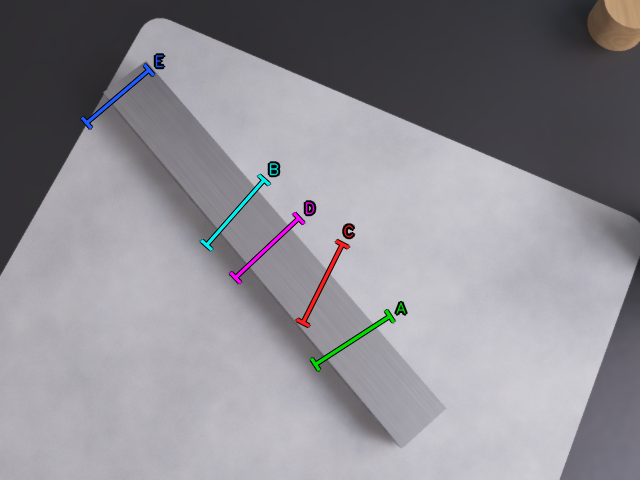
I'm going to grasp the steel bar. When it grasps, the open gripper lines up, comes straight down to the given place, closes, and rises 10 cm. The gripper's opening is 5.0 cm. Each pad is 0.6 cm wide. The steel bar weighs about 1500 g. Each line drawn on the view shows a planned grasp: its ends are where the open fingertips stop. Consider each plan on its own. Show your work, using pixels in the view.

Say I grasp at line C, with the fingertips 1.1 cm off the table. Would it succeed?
Open fingertips: (303, 322) and (342, 244)
Way in: a finger hits the steel bar at (297, 321).
Answer: No

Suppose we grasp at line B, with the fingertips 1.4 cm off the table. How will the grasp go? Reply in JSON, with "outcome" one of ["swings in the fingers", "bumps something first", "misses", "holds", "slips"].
Open fingertips: (206, 245) and (264, 179)
Way in: clear.
The fingers overlap it by 0.9 cm from their tips.
Width at the pads: 3.2 cm
Once gripped, the pads press on it about 10° from head-on.
Weight: about 1500 g
Center of mass: (267, 247), 2.7 cm horizontally from the middle of where it's gripped
That's more twist than the pads can resist.
Answer: {"outcome": "swings in the fingers"}
